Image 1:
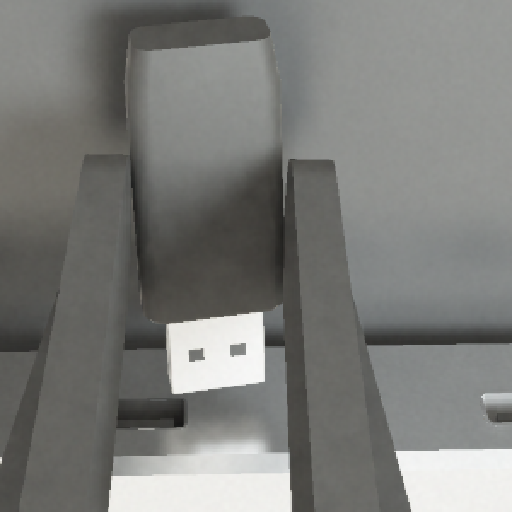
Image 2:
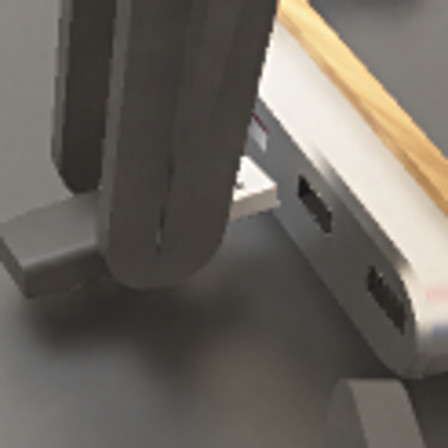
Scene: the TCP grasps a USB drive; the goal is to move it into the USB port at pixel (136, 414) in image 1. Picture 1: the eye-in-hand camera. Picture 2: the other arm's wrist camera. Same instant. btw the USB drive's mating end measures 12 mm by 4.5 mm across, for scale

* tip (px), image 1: x=216, y=378
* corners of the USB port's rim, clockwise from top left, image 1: x=90, y=401, x=184, y=399, x=184, y=427, x=87, y=428
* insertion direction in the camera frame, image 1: [-0.01, 0.87, 0.49]
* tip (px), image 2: x=262, y=180
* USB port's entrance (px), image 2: x=314, y=205
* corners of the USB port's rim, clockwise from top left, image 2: x=300, y=173, x=333, y=215, x=329, y=237, x=297, y=195
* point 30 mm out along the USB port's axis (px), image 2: x=155, y=238
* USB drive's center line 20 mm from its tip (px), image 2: x=160, y=213
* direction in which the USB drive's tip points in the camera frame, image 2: [0.92, -0.30, 0.24]
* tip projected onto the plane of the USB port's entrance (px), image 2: x=288, y=174
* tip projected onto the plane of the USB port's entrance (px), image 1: x=216, y=407
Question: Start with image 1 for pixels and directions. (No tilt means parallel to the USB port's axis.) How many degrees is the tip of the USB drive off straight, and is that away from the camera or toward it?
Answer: 6°, toward the camera
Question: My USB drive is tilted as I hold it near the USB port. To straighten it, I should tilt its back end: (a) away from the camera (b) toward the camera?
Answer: b
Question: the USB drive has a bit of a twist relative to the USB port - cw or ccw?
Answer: ccw
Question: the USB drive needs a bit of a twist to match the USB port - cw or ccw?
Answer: cw
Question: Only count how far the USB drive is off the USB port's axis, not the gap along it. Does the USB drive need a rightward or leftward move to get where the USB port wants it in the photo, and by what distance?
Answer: Leftward, 10.3 mm
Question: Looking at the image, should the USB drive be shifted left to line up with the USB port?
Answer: Yes
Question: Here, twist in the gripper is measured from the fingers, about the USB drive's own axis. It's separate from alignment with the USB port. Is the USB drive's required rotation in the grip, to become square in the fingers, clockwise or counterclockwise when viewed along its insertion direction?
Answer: Clockwise
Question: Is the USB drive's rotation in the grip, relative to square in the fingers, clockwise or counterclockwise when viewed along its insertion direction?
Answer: Counterclockwise
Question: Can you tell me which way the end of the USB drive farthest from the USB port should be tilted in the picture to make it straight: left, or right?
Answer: Right
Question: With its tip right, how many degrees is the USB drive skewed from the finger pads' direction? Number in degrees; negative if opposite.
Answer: 4
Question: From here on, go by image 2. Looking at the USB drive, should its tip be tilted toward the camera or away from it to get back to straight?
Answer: away
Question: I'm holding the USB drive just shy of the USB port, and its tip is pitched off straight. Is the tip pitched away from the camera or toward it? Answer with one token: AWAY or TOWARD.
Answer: TOWARD
